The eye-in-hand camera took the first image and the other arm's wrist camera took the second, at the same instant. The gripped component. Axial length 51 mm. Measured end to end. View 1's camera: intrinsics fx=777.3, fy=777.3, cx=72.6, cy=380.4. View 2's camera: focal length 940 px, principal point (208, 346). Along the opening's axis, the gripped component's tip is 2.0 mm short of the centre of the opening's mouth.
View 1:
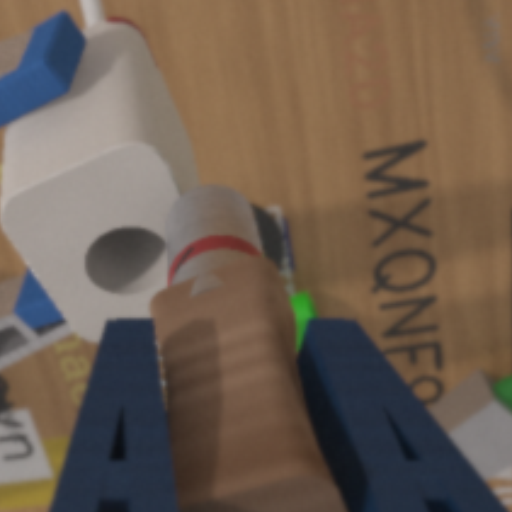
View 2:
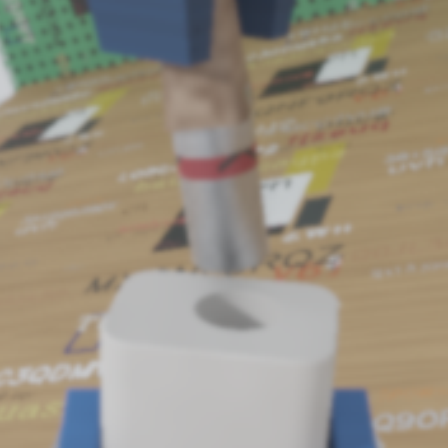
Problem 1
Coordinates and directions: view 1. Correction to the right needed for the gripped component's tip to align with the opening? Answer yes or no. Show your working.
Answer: Leading end at (209, 223), opening at (127, 262)
Gap along the axis ≈ 2.0 mm
Pushed straight in, it lands at (207, 214)
Its miss has a component of 86.1 px to the right
Scale that way ≈ 7.77 px/mm
Offset = 86.1 / 7.77 = 11.1 mm
Final answer: No
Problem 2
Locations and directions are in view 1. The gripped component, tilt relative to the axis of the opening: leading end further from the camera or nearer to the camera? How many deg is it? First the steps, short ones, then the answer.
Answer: Leading end at (209, 223)
30 mm back along its center line: (230, 370)
If it were straight, that would be at (250, 406)
The difference has a component of 34.9 px nearer to the camera
At about 6.72 px/mm, that's 34.9 / 6.72 = 5.2 mm
Its tail end leans asin(5.2 / 30) = 10° that way, so its leading end points further from the camera
Final answer: Further, 10°
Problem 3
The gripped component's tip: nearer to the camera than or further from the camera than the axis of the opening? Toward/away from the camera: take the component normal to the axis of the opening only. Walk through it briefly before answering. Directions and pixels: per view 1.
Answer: View 1: leading end at (209, 223), opening at (127, 262)
View 2: leading end at (231, 257), opening at (237, 309)
Let g be the gap along the axis, d the offset away from view 1's camera, and s the offset to the right in view 1
s ≈ 11.1 mm
In view 1 it looks -3.5 mm out along the axis: 0.63 g + 0.77 d - 0.06 s = -3.5
In view 2 it looks 7.3 mm out along the axis: 0.89 g - 0.15 d + 0.42 s = 7.3
Solving: g = 2.1 mm, d = -5.4 mm
Final answer: Nearer
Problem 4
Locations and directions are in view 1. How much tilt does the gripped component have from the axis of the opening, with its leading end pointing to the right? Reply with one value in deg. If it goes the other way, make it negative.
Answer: +3
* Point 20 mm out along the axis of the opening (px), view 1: (138, 371)
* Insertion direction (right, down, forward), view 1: [-0.02, -0.74, 0.67]
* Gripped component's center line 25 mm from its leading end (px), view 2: (206, 79)
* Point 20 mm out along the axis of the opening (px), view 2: (246, 161)
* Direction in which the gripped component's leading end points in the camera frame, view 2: [0.14, 0.87, 0.46]
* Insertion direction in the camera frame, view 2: [-0.04, 0.87, 0.48]
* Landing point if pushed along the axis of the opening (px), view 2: (230, 270)
